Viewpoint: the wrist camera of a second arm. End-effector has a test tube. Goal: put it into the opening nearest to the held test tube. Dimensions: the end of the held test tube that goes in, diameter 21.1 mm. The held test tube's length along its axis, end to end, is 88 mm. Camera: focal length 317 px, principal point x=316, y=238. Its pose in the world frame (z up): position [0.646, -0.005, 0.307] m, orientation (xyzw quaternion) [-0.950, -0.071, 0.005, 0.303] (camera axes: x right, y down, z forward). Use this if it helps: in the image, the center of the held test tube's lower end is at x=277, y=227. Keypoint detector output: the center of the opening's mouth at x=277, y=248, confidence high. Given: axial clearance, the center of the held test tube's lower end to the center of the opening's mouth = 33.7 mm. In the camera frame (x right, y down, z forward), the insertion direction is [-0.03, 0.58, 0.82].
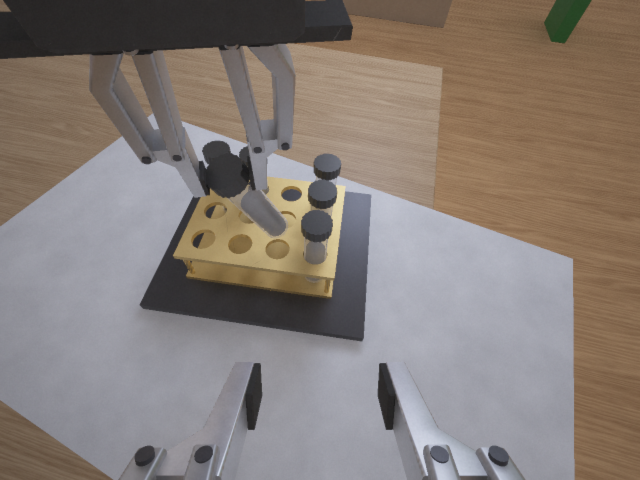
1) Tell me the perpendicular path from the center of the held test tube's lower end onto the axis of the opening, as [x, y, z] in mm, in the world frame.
[-1.9, -0.5, 0.0]
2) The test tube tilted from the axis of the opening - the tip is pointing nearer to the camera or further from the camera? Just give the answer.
further
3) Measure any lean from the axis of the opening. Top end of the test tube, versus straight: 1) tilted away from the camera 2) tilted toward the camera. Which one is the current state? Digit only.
2
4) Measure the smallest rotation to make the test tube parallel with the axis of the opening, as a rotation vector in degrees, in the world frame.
[-15, 15, 0]
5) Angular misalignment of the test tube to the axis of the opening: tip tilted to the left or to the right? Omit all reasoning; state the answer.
right
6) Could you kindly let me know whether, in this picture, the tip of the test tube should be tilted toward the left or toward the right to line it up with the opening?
The tip should be tilted toward the left.
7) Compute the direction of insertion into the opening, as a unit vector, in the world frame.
[0.00, 0.00, -1.00]
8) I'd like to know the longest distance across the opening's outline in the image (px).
24 px
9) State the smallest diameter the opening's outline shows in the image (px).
20 px
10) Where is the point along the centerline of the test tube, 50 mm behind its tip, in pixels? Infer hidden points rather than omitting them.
x=251, y=200
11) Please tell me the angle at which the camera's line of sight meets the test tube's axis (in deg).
33 degrees
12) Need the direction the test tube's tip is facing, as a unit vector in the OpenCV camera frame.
[0.26, 0.36, 0.89]
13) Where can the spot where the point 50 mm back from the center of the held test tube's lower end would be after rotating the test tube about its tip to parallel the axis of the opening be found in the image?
x=272, y=186
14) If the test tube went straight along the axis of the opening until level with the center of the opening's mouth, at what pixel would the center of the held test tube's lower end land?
x=279, y=248
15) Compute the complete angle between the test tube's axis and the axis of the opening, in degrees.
22 degrees
